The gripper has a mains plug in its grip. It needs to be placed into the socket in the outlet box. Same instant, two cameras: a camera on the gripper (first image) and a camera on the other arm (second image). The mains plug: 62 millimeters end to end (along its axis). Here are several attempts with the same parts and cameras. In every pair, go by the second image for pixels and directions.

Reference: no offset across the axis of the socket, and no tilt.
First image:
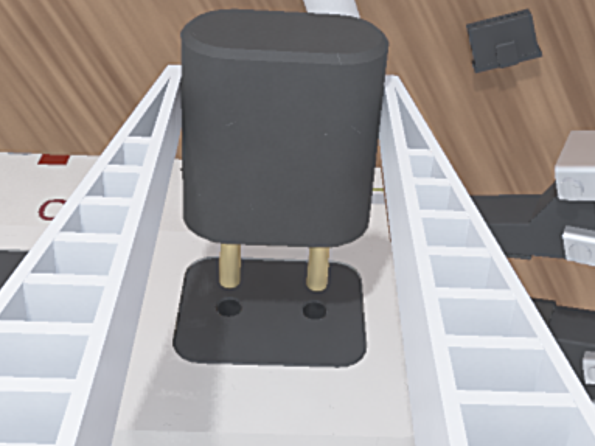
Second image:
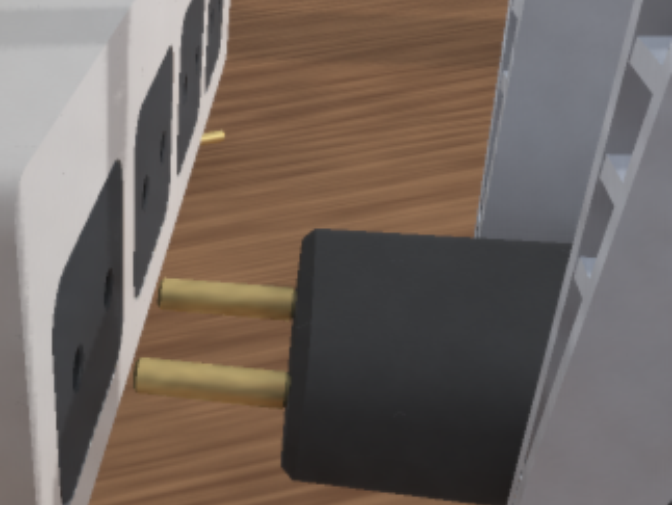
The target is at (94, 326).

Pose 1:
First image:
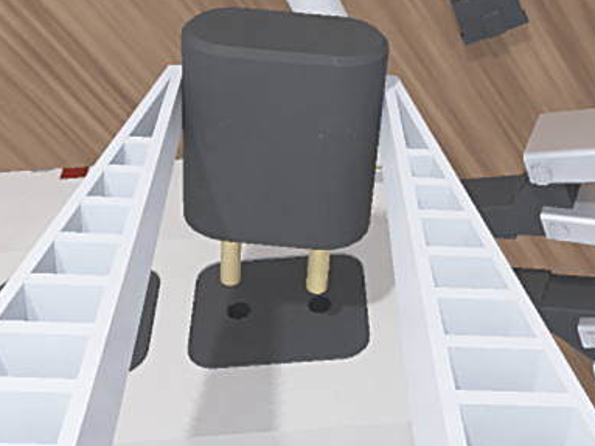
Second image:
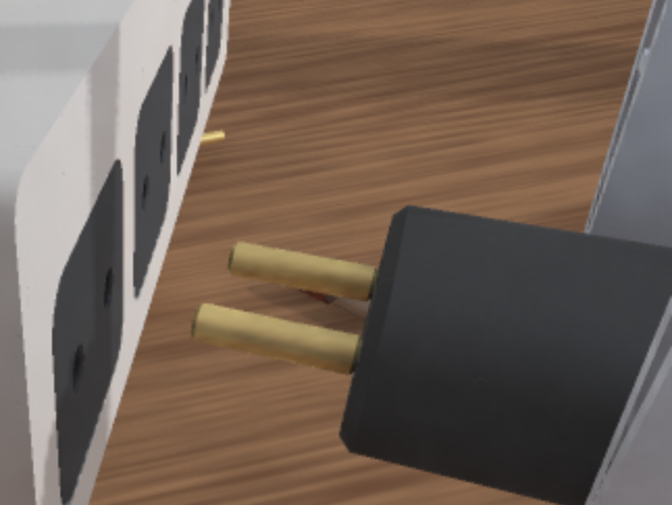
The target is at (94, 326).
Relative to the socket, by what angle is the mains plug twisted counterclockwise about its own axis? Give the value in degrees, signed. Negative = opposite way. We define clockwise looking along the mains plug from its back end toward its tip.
-6
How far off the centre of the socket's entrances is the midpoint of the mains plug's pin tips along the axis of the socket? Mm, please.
15 mm

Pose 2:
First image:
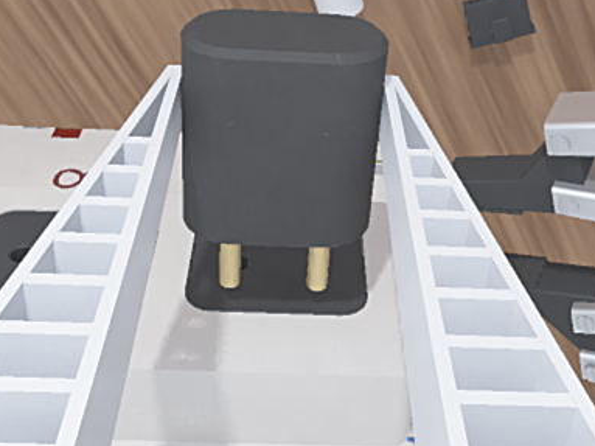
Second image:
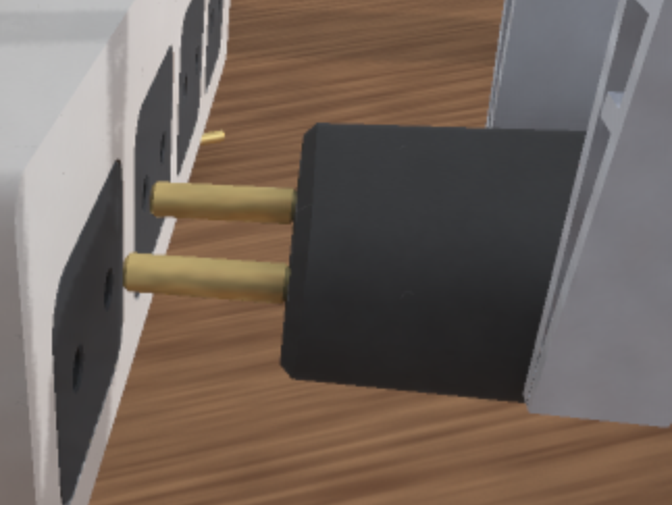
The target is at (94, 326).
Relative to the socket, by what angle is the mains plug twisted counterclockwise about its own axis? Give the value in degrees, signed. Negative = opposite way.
0
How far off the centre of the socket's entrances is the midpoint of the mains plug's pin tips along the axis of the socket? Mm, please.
6 mm

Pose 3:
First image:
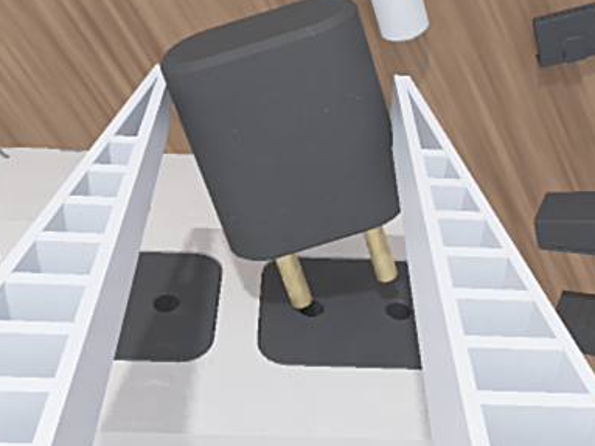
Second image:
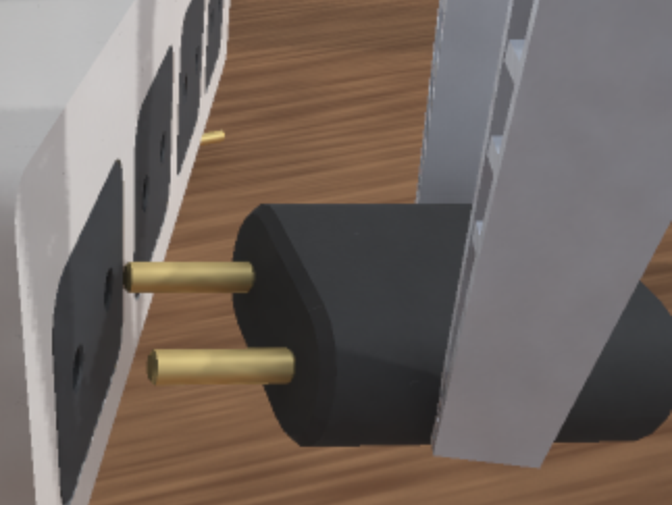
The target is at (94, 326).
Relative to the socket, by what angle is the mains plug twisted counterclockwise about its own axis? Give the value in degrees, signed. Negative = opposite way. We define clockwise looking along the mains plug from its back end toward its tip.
5
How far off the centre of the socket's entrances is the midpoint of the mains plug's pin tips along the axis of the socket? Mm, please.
5 mm

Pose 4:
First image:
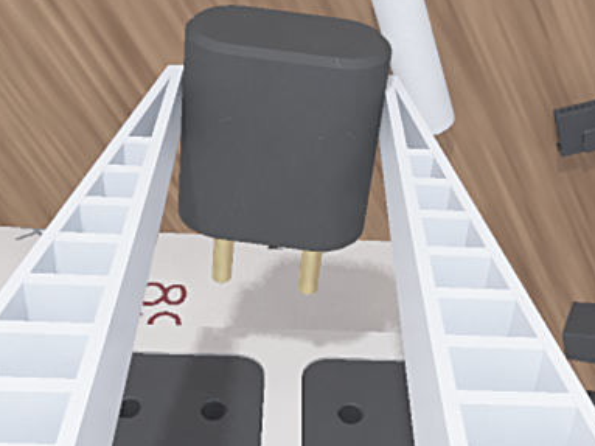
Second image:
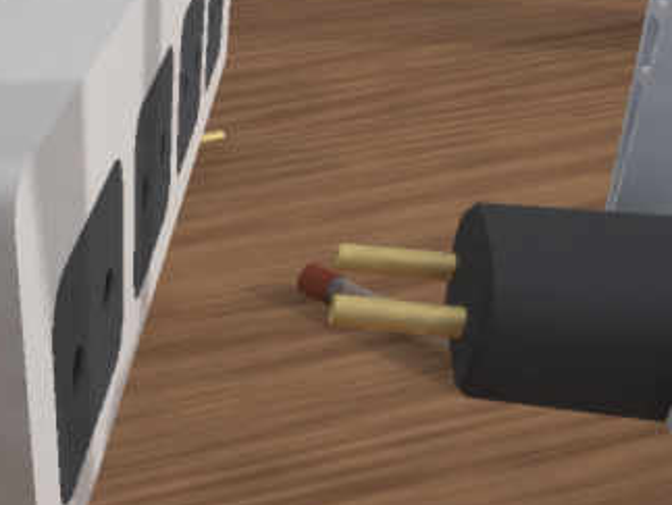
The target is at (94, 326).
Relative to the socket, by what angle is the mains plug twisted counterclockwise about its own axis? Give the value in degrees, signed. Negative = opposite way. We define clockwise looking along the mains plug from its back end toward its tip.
-5
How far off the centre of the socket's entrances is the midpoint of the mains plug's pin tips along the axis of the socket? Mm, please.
30 mm

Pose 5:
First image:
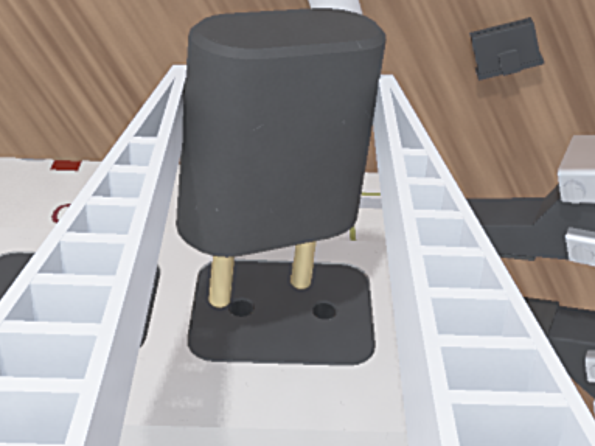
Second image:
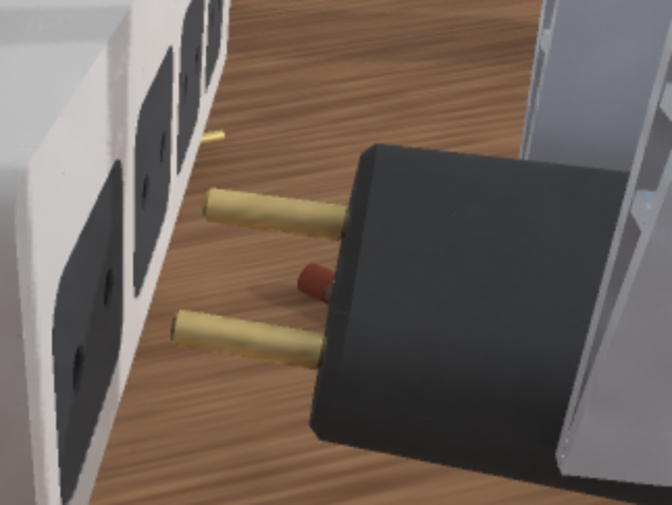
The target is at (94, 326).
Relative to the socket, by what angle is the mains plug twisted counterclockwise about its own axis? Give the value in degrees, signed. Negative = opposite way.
25
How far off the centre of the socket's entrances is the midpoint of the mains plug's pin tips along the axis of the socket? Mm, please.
11 mm
